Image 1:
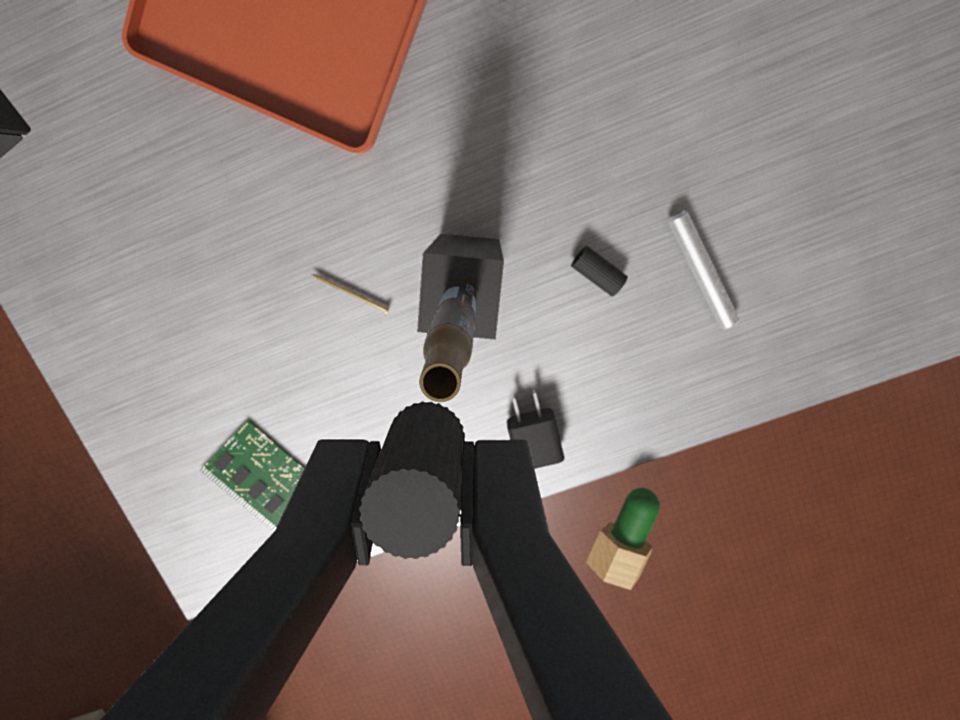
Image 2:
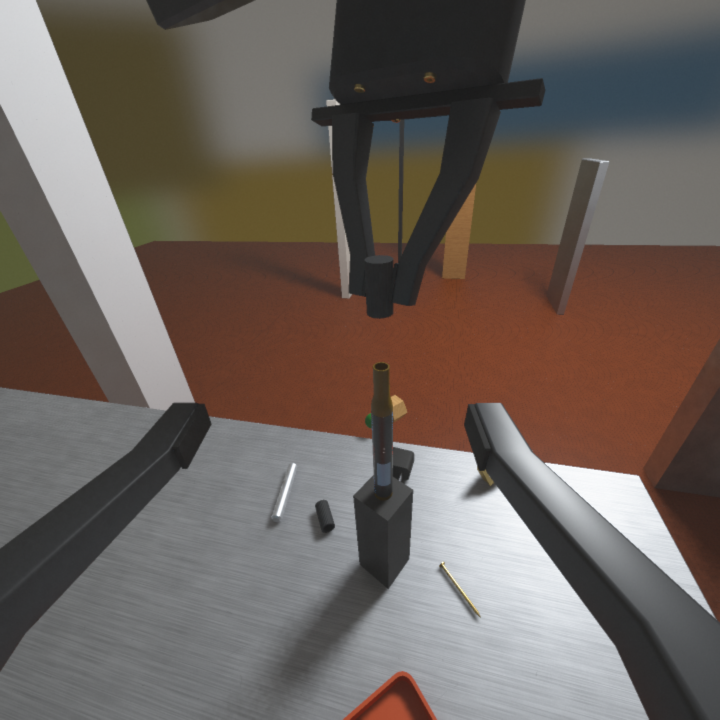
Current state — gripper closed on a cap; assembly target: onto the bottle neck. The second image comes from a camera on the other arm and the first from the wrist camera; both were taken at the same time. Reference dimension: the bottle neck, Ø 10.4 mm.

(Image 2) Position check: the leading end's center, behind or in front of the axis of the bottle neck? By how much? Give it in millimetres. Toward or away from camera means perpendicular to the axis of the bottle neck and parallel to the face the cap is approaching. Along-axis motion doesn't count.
0.2 mm in front
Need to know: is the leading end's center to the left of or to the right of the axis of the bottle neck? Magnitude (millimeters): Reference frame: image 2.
0.1 mm left
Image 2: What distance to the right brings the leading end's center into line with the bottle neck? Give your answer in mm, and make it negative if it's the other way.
0.1
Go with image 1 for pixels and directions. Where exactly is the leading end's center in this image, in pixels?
[427, 437]
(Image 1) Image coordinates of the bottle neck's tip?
[440, 382]
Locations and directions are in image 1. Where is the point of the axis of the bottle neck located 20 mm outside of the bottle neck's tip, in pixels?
[433, 410]
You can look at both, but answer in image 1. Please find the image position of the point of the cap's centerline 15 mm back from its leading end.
[419, 471]
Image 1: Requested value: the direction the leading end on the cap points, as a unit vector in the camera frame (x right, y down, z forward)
[0.02, -0.27, 0.96]
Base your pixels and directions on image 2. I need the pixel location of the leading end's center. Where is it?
[380, 313]
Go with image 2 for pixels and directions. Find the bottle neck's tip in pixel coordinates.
[381, 366]
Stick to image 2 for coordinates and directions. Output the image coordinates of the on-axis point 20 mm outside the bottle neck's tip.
[380, 337]
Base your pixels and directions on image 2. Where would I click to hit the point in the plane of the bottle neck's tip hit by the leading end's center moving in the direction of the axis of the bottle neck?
[380, 366]
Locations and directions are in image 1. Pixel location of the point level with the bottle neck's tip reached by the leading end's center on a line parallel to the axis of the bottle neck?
[440, 381]
